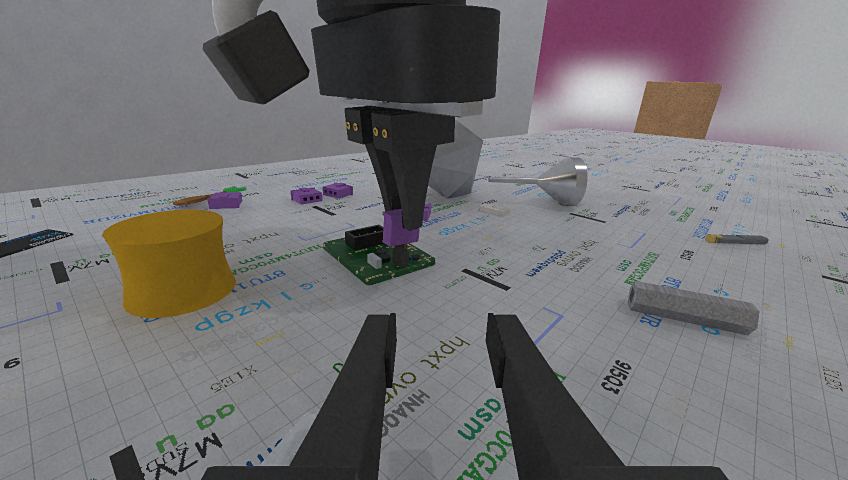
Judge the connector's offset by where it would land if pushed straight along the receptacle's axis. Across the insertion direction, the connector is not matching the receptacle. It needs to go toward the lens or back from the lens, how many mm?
Back from the lens, 20 mm.
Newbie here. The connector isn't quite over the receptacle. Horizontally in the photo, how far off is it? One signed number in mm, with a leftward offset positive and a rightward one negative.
-21 mm
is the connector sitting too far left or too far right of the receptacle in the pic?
too far right
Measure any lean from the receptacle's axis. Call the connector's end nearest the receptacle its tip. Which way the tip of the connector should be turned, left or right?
It should be turned to the right.
